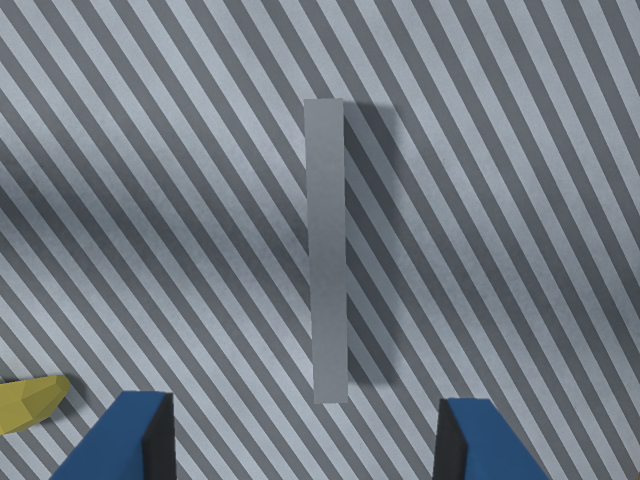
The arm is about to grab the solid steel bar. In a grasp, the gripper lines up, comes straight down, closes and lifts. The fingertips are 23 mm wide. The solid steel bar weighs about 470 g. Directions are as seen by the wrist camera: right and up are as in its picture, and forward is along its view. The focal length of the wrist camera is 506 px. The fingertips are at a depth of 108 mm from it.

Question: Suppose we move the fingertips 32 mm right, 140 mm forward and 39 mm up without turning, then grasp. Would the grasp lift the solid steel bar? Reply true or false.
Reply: false
